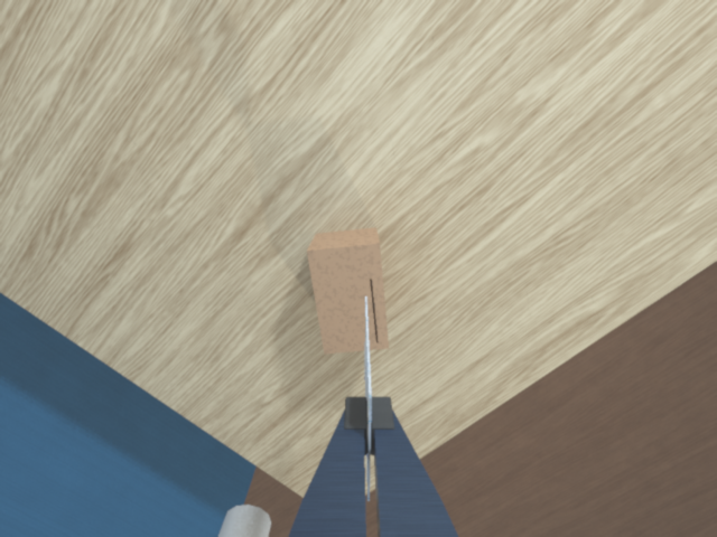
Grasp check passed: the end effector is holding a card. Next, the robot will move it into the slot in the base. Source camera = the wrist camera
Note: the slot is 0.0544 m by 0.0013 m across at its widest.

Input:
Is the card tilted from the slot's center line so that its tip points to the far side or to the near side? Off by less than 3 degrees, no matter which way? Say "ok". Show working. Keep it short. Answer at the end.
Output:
If it were straight, the card would be seen about 32° from end-on
It's seen about 32° from end-on
Its back end leans 32 - 32 = 0°
Answer: ok

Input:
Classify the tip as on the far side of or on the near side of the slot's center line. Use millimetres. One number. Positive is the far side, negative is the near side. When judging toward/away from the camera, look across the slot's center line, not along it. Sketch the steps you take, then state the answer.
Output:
Tip at (365, 334), slot at (374, 312)
Gap along the axis ≈ 37.8 mm
Pushed straight in, it lands at (364, 307)
Its miss has a component of 5.4 px to the near side
Scale that way ≈ 1.19 px/mm
Offset = 5.4 / 1.19 = 4.5 mm
Answer: -4.5

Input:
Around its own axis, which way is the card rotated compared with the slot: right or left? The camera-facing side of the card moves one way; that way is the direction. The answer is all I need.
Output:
right

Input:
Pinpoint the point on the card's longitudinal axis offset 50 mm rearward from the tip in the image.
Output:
(367, 388)

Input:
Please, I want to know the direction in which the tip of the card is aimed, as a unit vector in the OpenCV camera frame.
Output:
[0.00, -0.34, 0.94]

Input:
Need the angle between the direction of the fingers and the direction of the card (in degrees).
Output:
2 degrees

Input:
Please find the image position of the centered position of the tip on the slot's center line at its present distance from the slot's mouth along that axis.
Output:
(376, 340)
